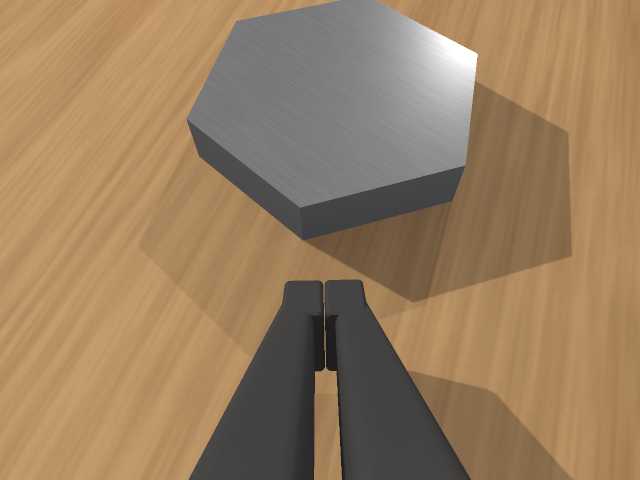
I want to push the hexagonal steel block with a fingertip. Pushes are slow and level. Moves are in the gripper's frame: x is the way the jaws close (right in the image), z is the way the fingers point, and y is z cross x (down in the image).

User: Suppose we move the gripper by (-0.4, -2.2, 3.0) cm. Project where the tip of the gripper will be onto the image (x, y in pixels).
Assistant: (304, 174)

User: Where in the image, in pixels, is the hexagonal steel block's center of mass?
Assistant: (337, 105)

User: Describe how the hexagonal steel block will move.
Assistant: It slides, and turns clockwise by about 10° (seen from above).
